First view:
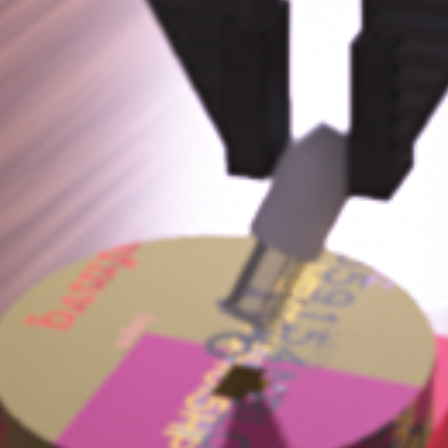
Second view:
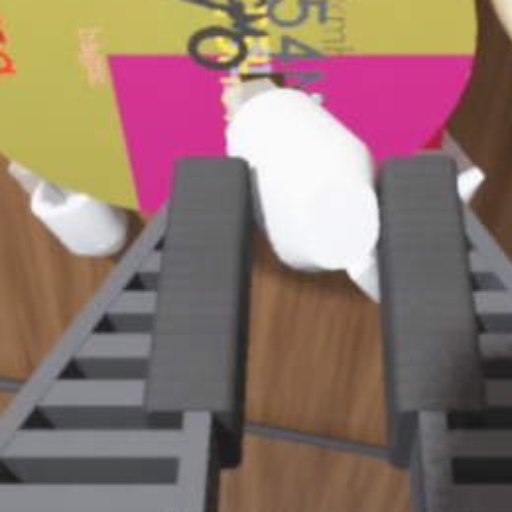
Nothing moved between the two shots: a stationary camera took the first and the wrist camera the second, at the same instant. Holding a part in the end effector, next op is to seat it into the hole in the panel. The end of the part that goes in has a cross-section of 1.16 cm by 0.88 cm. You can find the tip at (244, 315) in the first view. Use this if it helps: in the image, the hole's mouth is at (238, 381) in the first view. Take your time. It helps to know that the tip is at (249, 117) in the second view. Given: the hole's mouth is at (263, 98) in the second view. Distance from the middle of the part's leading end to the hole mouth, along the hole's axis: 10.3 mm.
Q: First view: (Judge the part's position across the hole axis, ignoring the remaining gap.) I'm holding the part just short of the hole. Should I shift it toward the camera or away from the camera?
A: I should shift it toward the camera.
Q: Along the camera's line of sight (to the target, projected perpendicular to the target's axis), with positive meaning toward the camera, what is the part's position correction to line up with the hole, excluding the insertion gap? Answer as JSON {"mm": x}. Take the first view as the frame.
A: {"mm": 7}
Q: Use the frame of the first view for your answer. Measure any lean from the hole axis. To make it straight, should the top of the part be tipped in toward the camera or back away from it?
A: It should be tipped 20 degrees in toward the camera.
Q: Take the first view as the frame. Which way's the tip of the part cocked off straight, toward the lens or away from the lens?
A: Toward
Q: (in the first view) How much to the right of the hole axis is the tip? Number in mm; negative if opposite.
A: 1
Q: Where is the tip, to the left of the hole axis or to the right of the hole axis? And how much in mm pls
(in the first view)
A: 1 mm right
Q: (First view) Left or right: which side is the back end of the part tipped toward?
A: Right
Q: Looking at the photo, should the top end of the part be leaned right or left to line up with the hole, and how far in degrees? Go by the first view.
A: Left, 29°
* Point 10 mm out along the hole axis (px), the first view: (237, 337)
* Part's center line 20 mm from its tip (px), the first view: (293, 222)
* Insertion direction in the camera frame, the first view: [0.06, 0.77, 0.64]
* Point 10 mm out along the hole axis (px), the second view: (261, 145)
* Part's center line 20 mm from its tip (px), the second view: (289, 164)
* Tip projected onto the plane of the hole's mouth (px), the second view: (252, 68)
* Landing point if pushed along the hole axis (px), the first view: (245, 361)
